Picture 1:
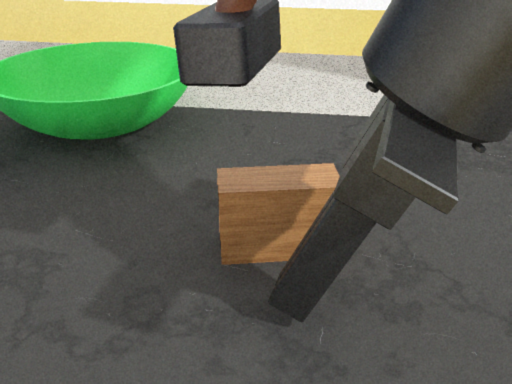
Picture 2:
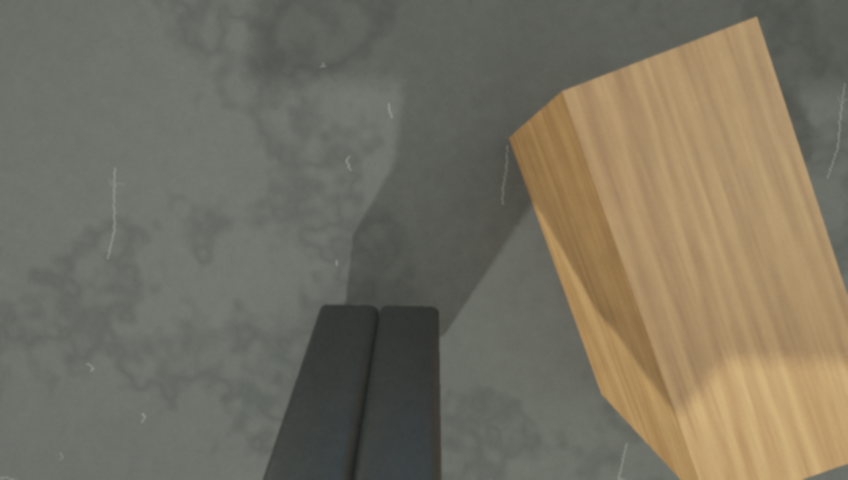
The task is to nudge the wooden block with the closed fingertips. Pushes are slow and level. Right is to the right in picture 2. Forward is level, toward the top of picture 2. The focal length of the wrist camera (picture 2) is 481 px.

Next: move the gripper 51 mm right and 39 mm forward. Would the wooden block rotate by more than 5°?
Yes.
